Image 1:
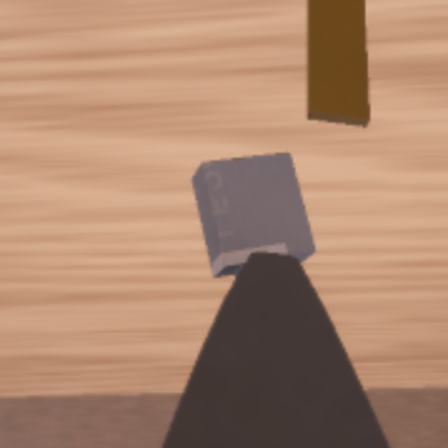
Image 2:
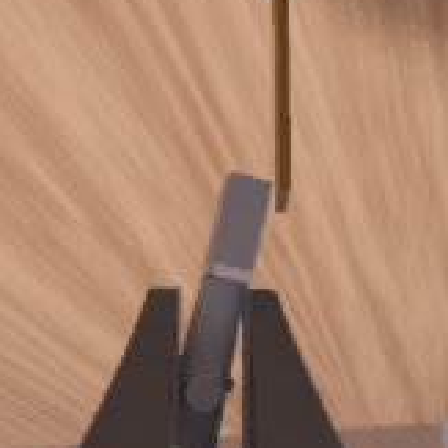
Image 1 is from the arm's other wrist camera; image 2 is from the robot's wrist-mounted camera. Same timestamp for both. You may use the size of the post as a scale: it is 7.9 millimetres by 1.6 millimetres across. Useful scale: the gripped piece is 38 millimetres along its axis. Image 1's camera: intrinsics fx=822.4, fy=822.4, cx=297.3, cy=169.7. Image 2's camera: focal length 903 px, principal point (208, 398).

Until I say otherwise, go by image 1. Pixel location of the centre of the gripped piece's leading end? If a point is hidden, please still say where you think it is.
(240, 164)

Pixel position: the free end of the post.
(338, 121)

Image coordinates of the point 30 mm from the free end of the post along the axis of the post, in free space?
(343, 350)

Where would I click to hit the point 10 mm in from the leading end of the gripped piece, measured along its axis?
(258, 239)

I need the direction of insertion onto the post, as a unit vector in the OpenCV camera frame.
[0.01, -0.83, 0.56]

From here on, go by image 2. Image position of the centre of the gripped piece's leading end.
(246, 185)

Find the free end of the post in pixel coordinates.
(283, 200)

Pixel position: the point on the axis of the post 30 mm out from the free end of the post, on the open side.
(286, 399)

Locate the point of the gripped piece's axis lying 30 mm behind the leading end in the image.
(195, 407)

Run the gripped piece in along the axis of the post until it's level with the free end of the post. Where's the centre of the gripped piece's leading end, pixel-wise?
(246, 157)

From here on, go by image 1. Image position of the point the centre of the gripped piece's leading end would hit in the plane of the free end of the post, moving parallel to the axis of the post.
(242, 137)

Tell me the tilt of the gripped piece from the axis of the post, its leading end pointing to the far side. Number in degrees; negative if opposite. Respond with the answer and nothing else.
-15.6

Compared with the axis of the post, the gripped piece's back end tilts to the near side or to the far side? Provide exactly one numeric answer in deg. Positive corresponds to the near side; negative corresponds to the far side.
-15.6

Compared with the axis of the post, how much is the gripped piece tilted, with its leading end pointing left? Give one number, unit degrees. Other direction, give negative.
15.1

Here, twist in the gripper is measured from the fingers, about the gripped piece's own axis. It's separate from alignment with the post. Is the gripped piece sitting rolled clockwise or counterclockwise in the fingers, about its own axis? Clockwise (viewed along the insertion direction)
Clockwise

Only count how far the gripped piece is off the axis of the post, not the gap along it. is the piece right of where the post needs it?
no

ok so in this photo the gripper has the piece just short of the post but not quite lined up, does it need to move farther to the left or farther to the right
farther to the right

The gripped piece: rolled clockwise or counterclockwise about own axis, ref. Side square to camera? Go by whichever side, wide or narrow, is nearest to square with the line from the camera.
Clockwise

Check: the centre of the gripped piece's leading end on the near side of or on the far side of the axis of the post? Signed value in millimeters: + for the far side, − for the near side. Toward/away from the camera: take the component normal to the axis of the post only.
3.8

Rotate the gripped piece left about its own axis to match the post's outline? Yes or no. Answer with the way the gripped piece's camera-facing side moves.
Yes

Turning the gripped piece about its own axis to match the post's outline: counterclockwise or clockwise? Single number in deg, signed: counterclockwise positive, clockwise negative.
6.0
